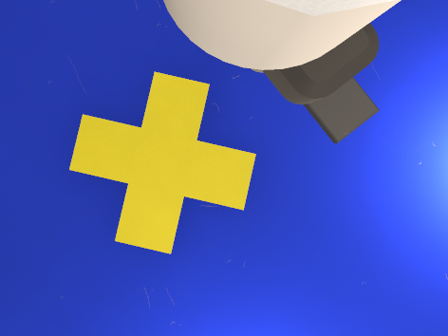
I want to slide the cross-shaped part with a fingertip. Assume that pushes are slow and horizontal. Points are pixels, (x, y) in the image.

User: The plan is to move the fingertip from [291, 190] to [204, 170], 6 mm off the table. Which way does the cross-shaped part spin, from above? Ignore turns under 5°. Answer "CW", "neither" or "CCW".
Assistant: neither
